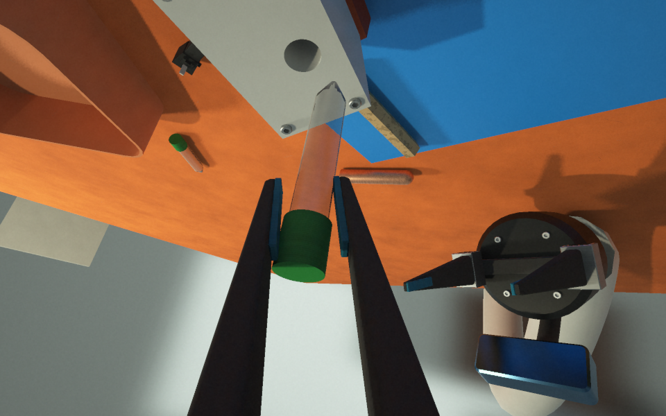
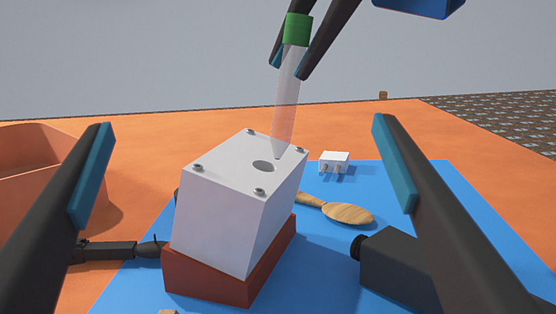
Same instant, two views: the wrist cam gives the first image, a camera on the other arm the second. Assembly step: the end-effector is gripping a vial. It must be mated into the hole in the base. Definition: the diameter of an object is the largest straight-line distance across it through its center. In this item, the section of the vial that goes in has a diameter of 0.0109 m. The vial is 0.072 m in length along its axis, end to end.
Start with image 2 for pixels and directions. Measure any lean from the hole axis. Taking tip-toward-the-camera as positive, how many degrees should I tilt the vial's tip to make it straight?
-10 degrees
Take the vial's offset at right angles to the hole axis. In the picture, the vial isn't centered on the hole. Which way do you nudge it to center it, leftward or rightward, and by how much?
Leftward, 6 mm
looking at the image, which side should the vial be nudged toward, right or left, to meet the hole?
left
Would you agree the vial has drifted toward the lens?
Yes
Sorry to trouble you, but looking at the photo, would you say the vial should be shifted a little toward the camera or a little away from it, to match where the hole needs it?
away
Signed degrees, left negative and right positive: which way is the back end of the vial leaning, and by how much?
-5°
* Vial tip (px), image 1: (333, 84)
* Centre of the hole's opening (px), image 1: (302, 56)
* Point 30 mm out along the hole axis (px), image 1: (304, 119)
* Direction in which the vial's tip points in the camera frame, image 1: [0.12, -0.84, 0.53]
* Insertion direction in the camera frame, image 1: [-0.06, -0.88, 0.46]
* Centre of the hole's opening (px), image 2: (264, 166)
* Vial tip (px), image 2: (277, 158)
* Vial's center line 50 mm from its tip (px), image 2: (292, 61)
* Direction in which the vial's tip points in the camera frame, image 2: [-0.15, 0.96, 0.23]
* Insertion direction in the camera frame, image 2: [-0.23, 0.88, 0.40]
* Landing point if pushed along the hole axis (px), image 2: (272, 176)
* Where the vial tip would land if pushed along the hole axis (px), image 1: (331, 64)
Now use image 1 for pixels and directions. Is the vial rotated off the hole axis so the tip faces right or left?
Right
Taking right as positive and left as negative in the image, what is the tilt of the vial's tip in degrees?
11°
